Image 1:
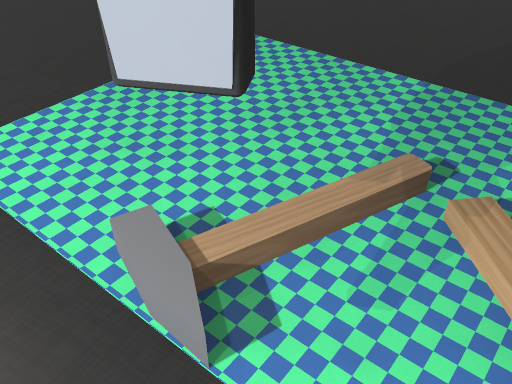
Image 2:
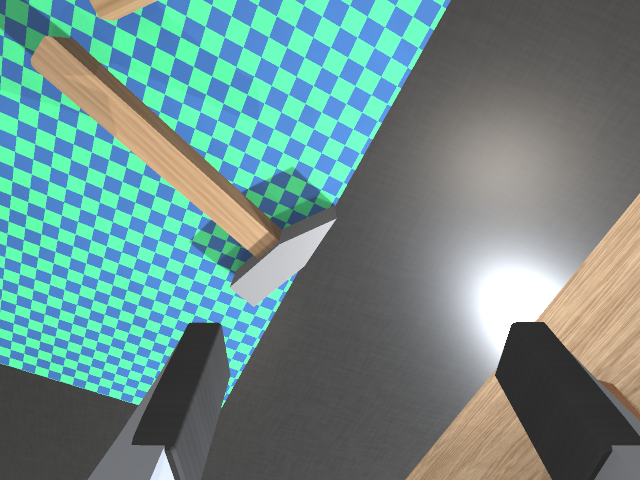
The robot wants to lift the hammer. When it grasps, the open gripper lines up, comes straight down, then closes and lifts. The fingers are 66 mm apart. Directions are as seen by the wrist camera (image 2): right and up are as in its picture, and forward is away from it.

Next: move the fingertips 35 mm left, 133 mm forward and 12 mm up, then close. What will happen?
It's held firmly, and lifts cleanly.

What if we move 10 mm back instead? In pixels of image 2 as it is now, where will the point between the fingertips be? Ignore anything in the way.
[370, 365]

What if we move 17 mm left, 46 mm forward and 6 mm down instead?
[302, 326]
